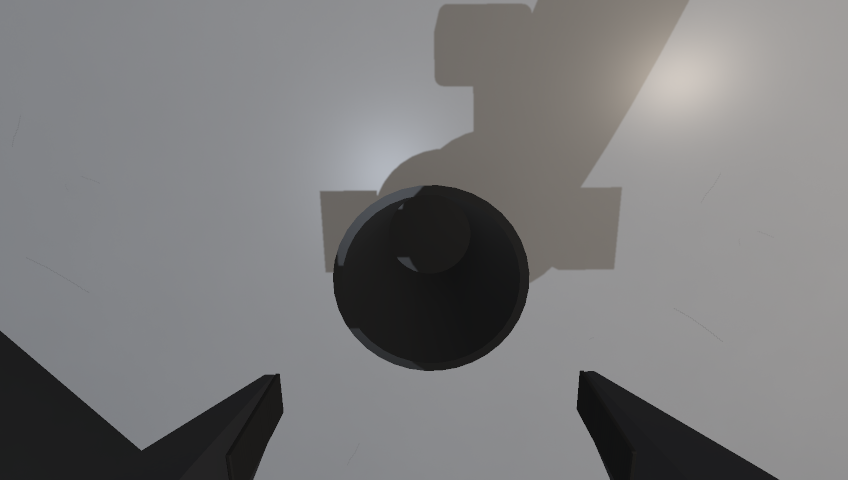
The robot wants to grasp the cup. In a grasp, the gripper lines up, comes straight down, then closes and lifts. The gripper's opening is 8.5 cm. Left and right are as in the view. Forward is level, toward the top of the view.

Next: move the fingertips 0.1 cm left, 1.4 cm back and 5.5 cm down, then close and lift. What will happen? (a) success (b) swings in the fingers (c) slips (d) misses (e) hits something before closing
c
